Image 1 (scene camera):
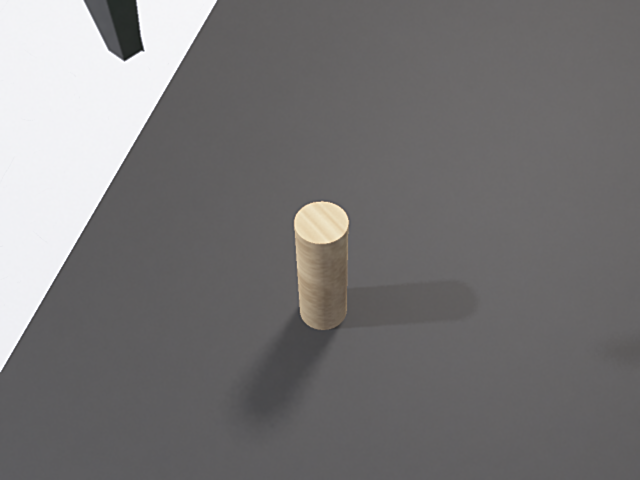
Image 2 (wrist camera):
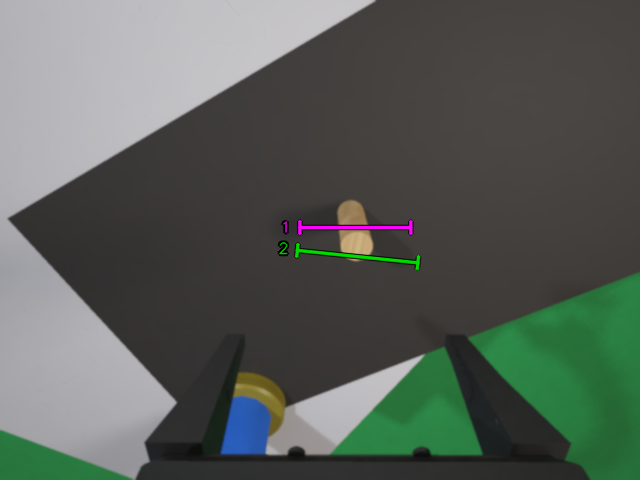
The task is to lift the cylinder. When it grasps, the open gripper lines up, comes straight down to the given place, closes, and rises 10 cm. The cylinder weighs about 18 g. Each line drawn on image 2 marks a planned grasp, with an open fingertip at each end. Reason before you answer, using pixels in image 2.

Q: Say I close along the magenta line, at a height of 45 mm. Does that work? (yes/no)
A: Open fingertips: (299, 227) and (410, 227)
Way in: clear.
The fingers overlap it by 25 mm from their tips.
Width at the pads: 22 mm
Once gripped, the pads press on it about 5° from head-on.
Weight: about 18 g
Center of mass: (353, 227), 5 mm horizontally from the middle of where it's gripped
The pads can hold that.
Answer: yes
